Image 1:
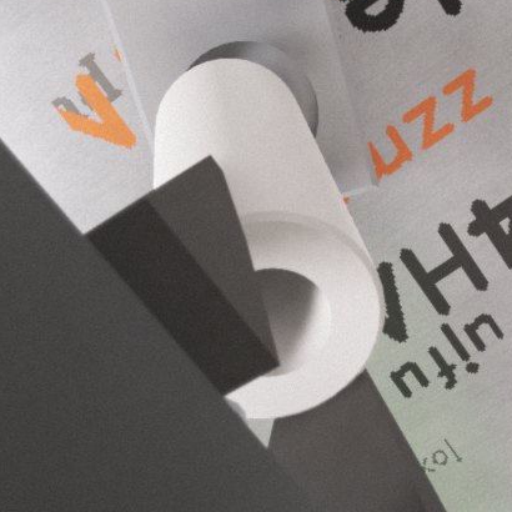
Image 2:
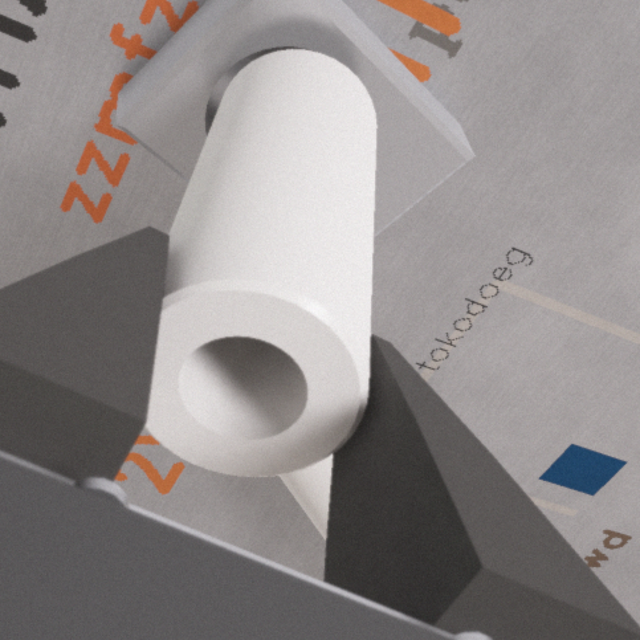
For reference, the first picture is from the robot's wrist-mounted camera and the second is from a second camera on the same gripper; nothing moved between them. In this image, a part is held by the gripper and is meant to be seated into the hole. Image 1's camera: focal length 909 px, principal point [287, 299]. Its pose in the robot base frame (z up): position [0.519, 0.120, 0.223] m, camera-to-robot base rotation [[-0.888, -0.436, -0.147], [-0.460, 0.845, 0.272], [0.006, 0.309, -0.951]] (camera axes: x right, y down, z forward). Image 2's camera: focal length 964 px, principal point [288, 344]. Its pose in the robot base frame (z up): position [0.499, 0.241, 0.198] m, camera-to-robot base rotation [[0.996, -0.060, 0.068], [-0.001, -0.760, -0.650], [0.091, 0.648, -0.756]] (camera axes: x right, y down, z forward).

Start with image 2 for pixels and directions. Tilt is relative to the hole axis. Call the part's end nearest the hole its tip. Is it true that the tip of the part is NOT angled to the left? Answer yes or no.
yes
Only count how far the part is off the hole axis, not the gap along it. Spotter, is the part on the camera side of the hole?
Yes
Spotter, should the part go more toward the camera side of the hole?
No
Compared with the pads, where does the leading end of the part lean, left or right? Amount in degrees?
right, 2°
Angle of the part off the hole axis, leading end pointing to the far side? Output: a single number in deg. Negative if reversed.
7
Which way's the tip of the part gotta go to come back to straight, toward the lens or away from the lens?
Toward
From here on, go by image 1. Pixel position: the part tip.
[229, 132]
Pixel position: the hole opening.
[245, 116]
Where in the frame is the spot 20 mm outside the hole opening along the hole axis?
[241, 128]
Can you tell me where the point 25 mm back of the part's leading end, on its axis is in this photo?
[237, 171]
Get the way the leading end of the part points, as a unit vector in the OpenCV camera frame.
[-0.12, -0.46, 0.88]
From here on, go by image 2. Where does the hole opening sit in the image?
[284, 122]
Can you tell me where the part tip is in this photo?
[296, 128]
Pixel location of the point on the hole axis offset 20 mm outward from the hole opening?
[293, 171]
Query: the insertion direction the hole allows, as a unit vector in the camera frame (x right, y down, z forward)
[-0.09, -0.65, 0.76]
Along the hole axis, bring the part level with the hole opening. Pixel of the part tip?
[292, 106]
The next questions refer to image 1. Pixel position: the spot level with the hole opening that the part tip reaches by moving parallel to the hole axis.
[231, 126]
